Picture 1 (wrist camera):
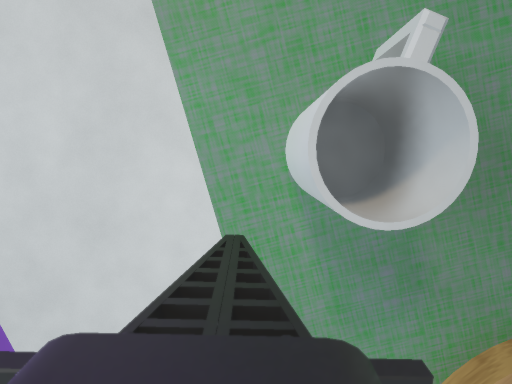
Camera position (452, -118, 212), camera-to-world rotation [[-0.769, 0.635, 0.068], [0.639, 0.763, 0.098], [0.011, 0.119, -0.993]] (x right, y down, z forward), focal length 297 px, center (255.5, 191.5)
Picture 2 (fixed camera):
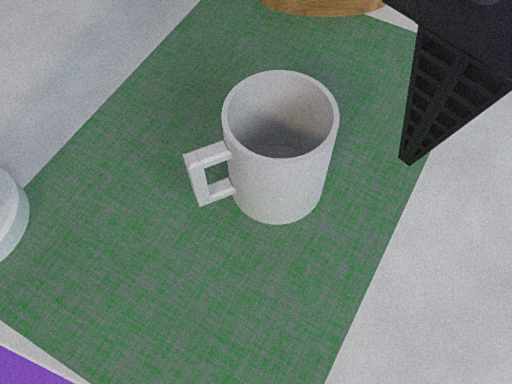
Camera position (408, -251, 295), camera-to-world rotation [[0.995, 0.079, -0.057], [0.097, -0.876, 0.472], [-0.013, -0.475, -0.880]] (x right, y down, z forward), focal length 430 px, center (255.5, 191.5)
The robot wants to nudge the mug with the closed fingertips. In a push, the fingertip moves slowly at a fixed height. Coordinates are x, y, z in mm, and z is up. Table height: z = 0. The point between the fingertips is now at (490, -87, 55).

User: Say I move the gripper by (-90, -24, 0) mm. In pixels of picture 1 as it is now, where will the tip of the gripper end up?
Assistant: (337, 102)

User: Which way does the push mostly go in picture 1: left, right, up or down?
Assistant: up

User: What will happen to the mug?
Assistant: It slides, and turns clockwise by about 40° (seen from above).
